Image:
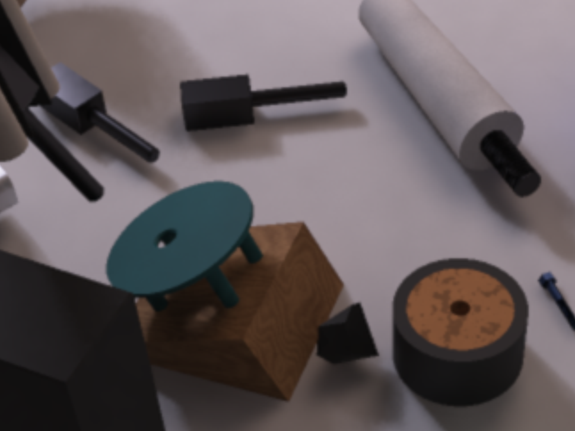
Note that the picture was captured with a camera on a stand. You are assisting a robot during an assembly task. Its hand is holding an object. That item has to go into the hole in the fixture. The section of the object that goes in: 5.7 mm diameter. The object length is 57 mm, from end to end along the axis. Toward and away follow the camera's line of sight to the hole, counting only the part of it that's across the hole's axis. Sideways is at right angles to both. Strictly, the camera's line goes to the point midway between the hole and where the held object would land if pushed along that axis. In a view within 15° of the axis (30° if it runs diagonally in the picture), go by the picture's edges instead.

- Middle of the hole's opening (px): (165, 238)
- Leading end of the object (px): (98, 197)
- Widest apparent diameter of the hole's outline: 22 px
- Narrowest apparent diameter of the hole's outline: 11 px
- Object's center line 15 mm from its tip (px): (62, 158)
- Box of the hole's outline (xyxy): [155, 230, 175, 245]
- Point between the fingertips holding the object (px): (27, 121)
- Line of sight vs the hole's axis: 59.6°
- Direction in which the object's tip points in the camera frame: [0.57, 0.65, 0.51]
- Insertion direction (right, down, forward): [0.40, 0.69, 0.60]
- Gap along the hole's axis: 24.6 mm
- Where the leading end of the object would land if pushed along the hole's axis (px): (142, 260)
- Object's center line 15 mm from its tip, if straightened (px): (70, 155)

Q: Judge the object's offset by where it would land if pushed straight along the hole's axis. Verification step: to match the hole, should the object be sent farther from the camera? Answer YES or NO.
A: YES

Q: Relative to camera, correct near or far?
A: Far

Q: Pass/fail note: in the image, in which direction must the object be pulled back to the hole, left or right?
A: Right

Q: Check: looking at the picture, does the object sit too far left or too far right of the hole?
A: Too far left

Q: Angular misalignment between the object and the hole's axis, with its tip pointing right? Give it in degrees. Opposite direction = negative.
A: 8.9

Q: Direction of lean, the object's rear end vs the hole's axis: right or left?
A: Left

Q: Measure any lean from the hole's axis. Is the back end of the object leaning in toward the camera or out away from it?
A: away
